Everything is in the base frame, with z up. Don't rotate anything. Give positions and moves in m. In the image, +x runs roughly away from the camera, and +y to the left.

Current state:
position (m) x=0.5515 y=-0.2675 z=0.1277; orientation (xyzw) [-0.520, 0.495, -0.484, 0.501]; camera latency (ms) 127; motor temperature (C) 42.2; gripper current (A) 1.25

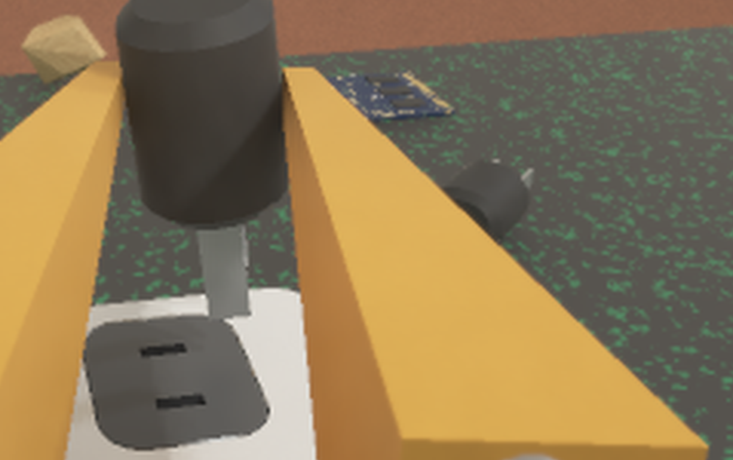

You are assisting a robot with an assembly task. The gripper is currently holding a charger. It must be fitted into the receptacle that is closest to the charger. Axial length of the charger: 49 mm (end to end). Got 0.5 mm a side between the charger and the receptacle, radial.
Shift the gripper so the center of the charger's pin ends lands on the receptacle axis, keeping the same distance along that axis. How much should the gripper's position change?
x=-0.0084 y=0.0081 z=0.0000

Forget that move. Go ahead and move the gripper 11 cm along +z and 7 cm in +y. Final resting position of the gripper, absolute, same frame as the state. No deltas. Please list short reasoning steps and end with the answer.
Now at x=0.5515 y=-0.2675 z=0.1277
Move by x=0.0000 y=0.0700 z=0.1100
x: 0.5515 + 0.0000 = 0.5515
y: -0.2675 + 0.0700 = -0.1975
z: 0.1277 + 0.1100 = 0.2377
=> x=0.5515 y=-0.1975 z=0.2377

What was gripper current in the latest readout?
1.25 A
